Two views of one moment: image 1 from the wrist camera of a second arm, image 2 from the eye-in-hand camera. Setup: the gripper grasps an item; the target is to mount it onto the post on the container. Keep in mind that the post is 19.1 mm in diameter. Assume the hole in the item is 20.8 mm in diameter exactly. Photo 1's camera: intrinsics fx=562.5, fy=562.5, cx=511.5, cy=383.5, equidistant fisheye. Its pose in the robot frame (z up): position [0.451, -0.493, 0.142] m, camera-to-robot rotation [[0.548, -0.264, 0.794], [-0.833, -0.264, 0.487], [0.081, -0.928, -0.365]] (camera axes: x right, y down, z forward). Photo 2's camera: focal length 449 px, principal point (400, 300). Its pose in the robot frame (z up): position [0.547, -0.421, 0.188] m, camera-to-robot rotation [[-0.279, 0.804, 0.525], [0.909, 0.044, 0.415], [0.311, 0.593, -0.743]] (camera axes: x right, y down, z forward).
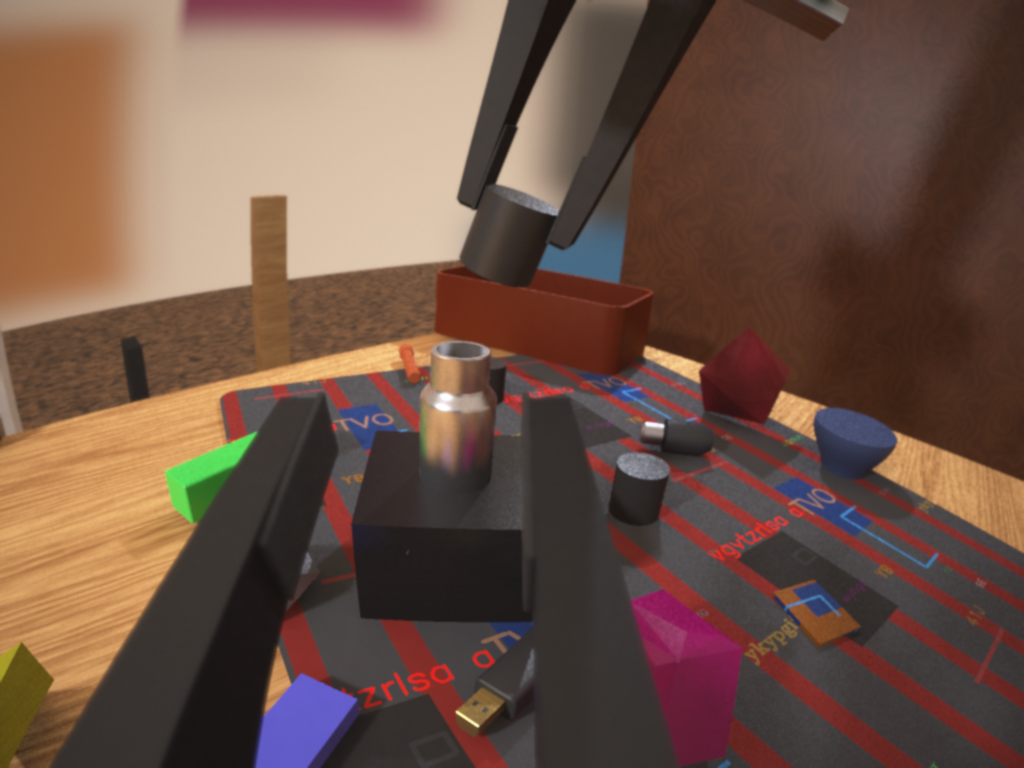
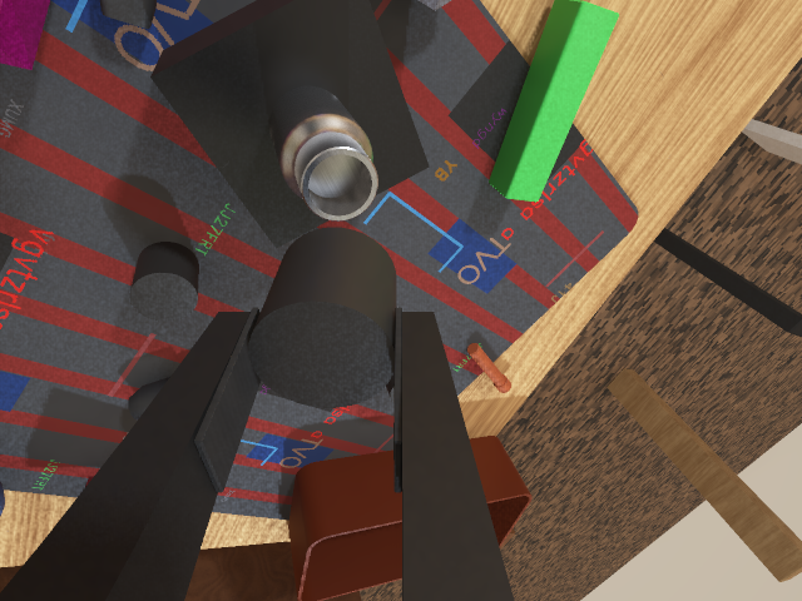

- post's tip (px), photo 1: (461, 349)
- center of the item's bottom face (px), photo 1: (495, 269)
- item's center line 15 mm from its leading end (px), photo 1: (512, 226)
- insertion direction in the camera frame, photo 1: [-0.08, 0.93, 0.36]
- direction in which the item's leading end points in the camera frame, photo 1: [-0.36, 0.81, 0.45]
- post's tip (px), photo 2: (340, 186)
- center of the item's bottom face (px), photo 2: (339, 278)
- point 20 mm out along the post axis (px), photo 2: (361, 225)
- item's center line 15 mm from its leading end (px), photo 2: (330, 323)
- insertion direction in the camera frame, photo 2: [-0.31, -0.59, 0.74]
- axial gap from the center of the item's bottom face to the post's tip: 25.1 mm
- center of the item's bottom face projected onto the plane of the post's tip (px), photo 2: (318, 222)
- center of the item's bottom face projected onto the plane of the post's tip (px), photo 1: (489, 345)

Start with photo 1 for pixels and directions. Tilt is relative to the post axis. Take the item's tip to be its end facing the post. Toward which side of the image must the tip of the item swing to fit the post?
Right

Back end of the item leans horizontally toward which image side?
Right

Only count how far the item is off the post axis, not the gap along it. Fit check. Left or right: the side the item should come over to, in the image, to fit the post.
Left

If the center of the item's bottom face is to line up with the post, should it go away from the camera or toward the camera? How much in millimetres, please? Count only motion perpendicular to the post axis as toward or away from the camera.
6.3 mm toward

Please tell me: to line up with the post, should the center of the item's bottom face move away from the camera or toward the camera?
toward

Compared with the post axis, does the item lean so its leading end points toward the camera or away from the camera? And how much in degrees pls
8° away

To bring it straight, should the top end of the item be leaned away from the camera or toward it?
Lean it 8 degrees away from the camera.
